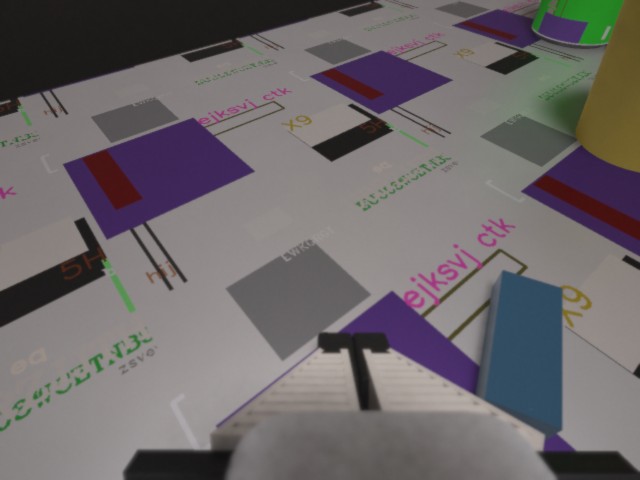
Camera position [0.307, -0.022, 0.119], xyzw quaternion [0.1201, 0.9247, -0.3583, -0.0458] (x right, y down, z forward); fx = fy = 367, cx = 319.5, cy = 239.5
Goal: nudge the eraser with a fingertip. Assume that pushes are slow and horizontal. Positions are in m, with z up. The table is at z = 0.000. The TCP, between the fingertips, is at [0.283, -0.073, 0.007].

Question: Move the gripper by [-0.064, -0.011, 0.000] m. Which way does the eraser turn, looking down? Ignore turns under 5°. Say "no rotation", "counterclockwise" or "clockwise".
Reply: clockwise

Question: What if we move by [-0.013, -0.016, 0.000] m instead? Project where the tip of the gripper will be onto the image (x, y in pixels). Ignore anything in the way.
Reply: [372, 298]

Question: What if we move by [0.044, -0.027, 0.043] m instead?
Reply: [173, 221]

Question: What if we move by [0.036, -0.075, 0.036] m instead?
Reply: [202, 141]

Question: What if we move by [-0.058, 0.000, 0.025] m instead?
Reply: [537, 263]
